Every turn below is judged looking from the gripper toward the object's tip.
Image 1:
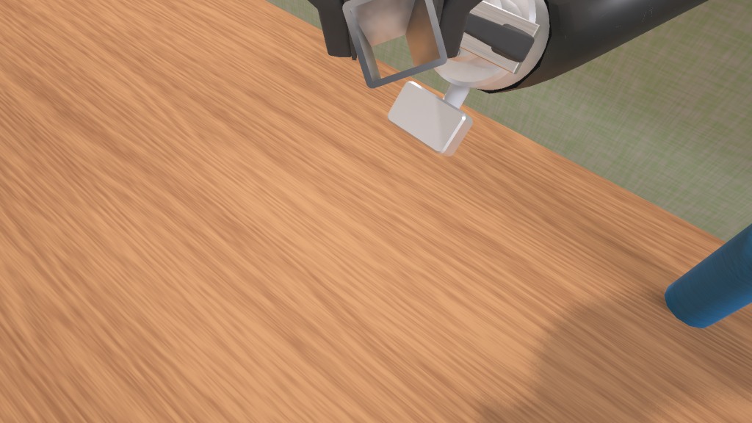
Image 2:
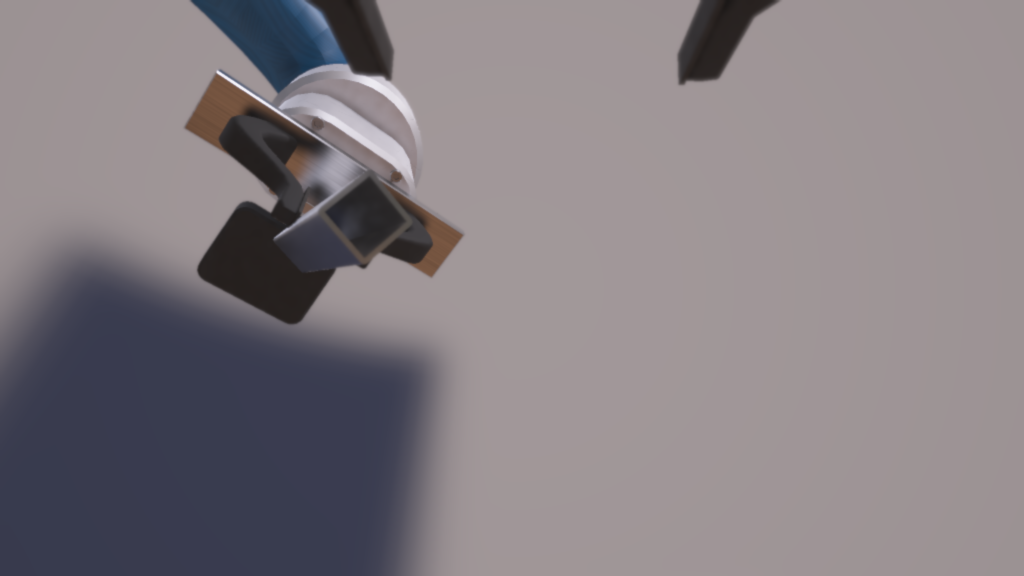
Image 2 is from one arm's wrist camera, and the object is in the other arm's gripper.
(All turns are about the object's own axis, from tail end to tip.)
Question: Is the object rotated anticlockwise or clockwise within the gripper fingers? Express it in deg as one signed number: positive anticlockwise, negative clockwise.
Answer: +19
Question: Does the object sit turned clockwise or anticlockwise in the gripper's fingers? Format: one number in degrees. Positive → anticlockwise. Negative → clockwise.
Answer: +19
